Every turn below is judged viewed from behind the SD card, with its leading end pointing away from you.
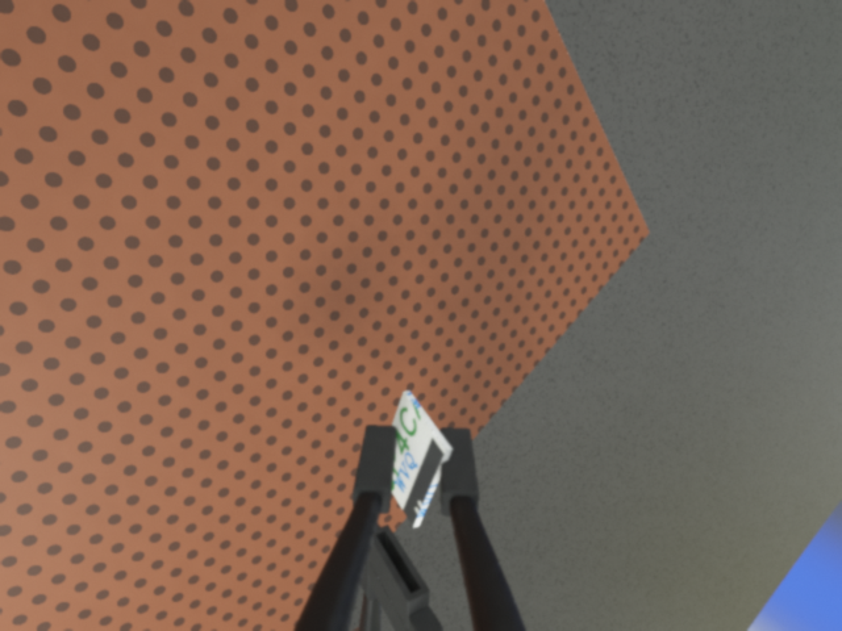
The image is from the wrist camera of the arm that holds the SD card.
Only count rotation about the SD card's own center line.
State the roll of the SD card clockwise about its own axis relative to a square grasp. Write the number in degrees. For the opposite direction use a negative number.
-32
